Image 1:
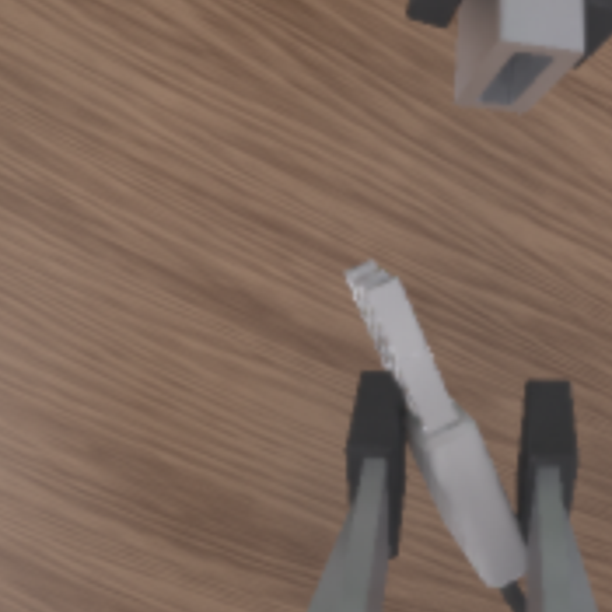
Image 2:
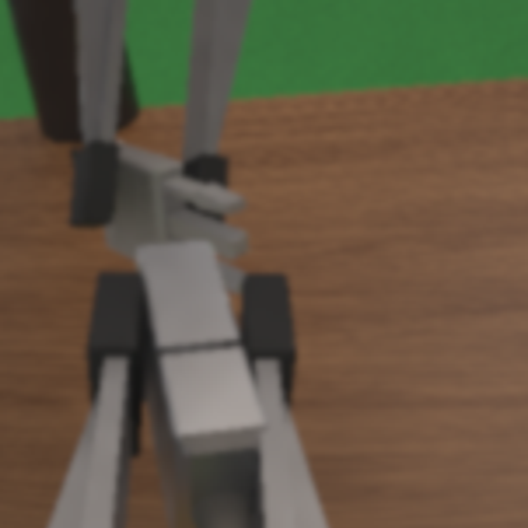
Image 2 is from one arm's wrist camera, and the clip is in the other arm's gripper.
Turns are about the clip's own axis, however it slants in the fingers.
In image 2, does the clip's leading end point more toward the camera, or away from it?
Toward
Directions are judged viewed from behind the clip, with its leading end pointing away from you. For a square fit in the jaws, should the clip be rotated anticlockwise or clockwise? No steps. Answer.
Anticlockwise
